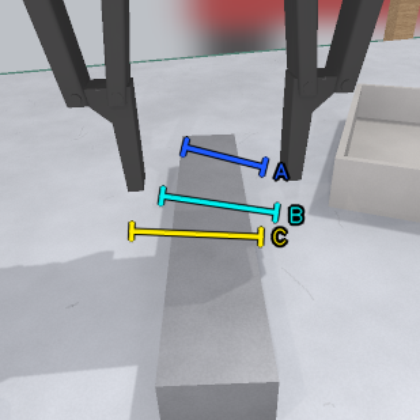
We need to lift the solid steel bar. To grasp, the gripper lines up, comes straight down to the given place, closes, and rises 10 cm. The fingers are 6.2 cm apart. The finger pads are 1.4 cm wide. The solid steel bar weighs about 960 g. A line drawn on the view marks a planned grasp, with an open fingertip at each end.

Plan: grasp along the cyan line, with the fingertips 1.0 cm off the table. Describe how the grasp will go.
It swings in the fingers, since they grip too far from its center of mass.
